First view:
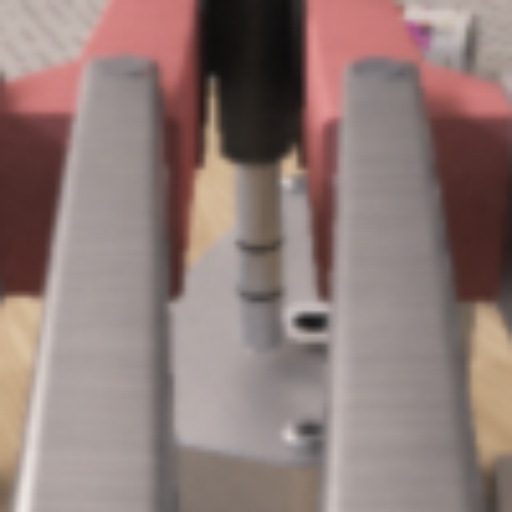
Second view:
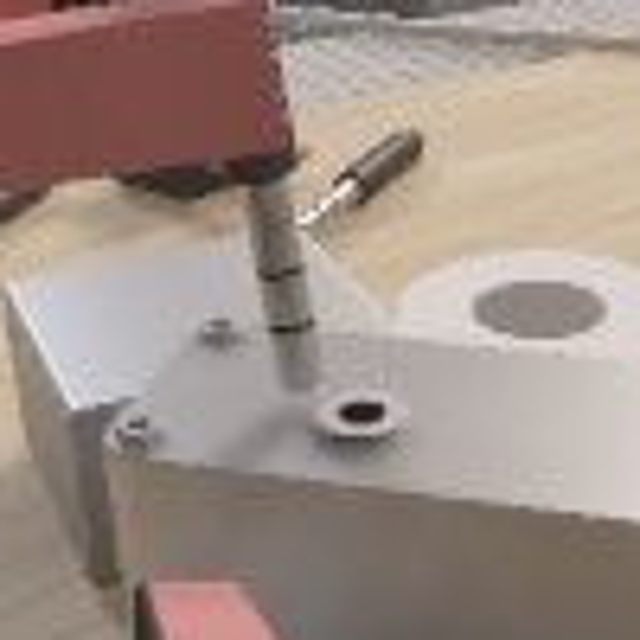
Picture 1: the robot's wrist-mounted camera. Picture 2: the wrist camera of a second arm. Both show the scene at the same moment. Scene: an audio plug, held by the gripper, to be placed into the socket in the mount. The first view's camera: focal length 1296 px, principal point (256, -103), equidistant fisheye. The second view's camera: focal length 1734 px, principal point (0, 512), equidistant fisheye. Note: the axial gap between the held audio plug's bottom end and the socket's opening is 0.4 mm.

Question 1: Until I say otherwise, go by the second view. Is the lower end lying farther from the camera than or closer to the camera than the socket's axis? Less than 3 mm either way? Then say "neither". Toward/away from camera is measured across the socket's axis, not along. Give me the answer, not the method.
farther
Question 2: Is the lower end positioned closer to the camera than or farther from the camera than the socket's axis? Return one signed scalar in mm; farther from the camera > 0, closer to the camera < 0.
7.3
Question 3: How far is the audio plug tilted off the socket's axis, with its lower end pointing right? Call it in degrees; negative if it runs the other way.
5.9
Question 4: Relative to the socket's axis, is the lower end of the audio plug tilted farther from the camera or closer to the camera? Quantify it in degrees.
closer, 2.1°
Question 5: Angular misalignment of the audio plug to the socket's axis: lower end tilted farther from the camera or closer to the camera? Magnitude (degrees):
closer, 2.1°
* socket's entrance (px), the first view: (315, 322)
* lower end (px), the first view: (262, 343)
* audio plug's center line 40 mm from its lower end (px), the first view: (253, 76)
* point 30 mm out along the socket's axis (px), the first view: (320, 124)
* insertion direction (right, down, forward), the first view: [-0.01, 0.99, 0.16]
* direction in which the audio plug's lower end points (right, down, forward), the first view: [0.03, 0.97, 0.26]
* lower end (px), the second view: (303, 386)
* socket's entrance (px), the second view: (362, 412)
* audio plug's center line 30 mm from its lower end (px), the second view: (260, 170)
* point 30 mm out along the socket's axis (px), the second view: (348, 190)
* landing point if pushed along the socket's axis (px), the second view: (303, 389)
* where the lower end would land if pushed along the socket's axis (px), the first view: (262, 346)
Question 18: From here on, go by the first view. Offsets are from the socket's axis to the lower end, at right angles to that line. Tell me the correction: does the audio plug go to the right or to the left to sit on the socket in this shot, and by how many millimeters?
To the right, 7.2 millimeters
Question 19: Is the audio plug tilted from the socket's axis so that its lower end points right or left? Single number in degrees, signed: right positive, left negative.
2.0
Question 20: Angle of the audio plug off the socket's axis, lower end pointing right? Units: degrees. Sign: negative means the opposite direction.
2.0
